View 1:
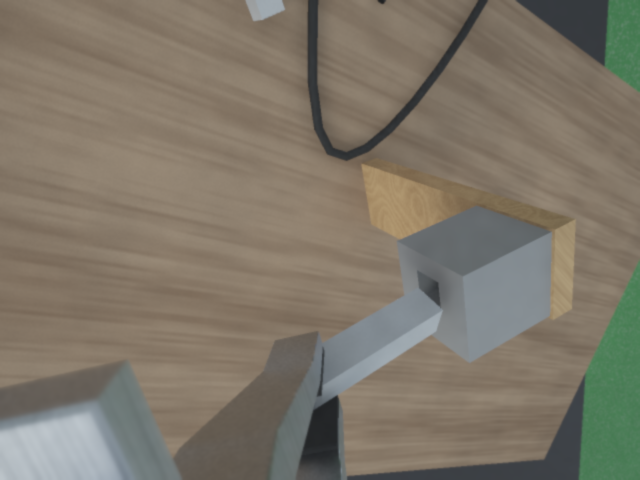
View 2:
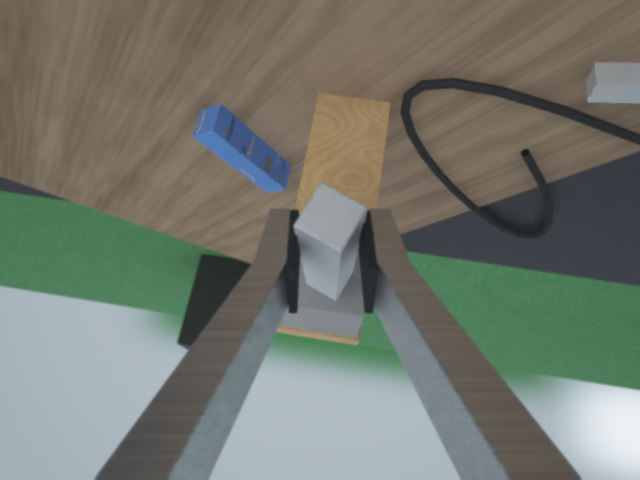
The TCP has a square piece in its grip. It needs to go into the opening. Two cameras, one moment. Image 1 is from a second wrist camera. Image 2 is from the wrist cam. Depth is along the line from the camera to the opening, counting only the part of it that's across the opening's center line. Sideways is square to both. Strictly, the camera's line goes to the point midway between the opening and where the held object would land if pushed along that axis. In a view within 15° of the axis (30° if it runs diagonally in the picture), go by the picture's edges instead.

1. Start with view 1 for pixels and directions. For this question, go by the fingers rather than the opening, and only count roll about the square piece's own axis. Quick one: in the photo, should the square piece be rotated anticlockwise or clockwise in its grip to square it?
It should be rotated anticlockwise in its grip.
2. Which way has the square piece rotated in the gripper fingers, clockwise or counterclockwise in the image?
Clockwise
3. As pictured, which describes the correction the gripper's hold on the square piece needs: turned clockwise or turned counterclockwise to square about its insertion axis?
It needs to be turned counterclockwise.
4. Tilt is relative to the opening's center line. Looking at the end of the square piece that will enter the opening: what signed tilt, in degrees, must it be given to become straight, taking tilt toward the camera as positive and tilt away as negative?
5°
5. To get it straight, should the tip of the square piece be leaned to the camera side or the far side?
Lean it 5° to the camera side.
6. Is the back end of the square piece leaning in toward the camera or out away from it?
toward
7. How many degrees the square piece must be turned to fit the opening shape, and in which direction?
21° counterclockwise
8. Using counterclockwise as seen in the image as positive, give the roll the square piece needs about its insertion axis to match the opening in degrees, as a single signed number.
21
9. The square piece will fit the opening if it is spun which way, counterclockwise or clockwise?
counterclockwise
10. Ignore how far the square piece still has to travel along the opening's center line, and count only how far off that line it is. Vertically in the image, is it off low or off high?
Low
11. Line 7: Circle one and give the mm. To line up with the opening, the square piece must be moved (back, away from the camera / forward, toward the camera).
Back, away from the camera, 7.3 mm
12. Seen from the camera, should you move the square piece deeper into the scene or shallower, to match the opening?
Deeper
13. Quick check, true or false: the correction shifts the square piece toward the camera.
False
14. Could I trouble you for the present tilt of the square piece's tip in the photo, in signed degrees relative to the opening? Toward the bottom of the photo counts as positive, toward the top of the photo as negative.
-3°
